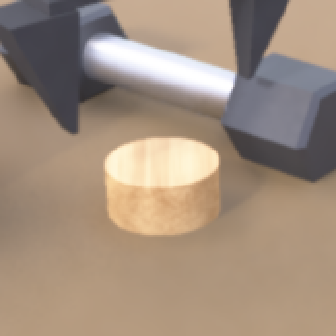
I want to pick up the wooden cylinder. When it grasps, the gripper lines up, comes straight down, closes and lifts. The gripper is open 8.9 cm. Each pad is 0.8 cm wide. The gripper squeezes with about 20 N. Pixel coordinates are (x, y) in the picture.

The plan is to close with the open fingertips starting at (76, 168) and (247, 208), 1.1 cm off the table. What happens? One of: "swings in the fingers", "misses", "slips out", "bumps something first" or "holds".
holds
